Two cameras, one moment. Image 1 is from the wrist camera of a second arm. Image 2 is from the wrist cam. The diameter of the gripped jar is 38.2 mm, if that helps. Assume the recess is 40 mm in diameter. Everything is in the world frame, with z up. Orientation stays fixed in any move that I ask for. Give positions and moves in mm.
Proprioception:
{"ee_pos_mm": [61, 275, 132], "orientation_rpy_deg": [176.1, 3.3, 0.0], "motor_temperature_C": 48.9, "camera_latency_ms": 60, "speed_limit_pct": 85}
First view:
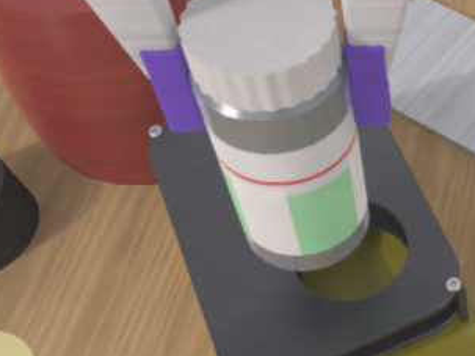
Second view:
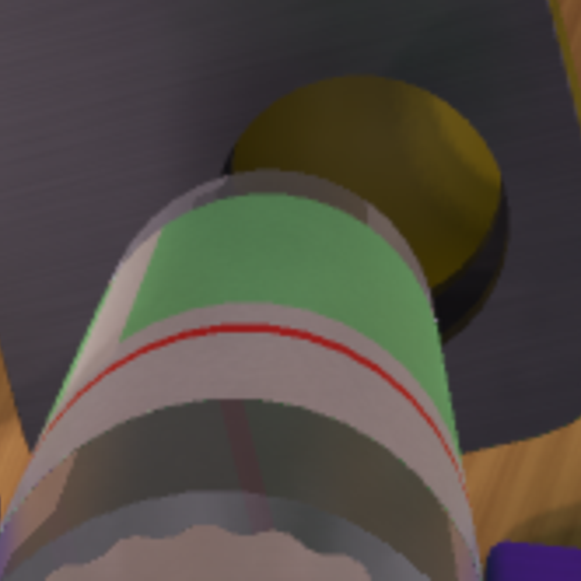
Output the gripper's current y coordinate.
275 mm
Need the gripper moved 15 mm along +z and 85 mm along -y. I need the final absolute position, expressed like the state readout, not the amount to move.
[61, 190, 147]
